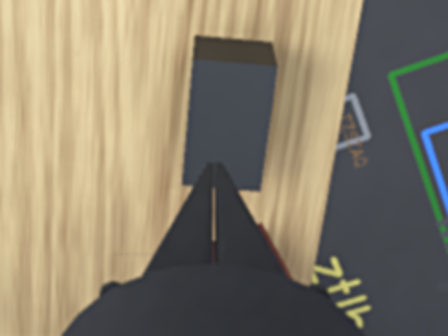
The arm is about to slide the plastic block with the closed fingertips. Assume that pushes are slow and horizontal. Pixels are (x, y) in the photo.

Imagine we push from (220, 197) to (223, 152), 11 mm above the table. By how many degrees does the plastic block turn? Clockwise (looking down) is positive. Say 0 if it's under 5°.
0
